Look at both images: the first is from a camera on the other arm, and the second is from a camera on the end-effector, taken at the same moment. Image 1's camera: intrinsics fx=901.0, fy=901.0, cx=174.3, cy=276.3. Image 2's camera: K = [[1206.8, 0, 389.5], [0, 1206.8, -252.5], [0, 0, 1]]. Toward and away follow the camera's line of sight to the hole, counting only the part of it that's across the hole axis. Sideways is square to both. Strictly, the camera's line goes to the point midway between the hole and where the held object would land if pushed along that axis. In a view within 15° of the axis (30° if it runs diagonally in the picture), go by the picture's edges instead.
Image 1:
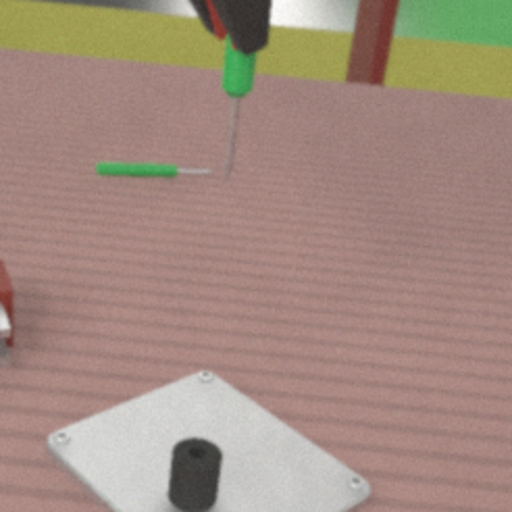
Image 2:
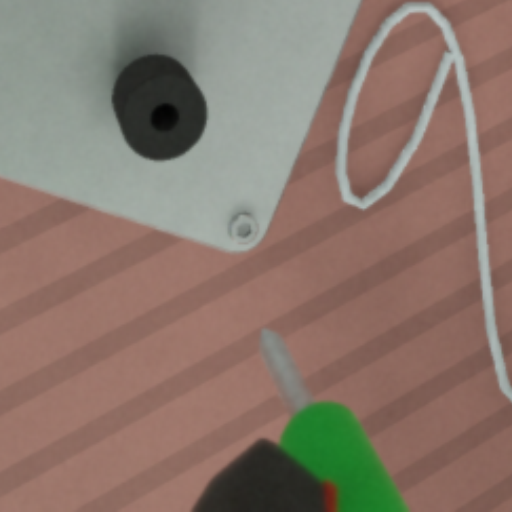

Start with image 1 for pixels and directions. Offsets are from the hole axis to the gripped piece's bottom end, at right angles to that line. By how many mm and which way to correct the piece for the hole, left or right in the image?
0.8 mm right

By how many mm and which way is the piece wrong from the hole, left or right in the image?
0.8 mm left

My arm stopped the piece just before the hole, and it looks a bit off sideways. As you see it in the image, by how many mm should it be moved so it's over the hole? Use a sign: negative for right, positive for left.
-0.8 mm
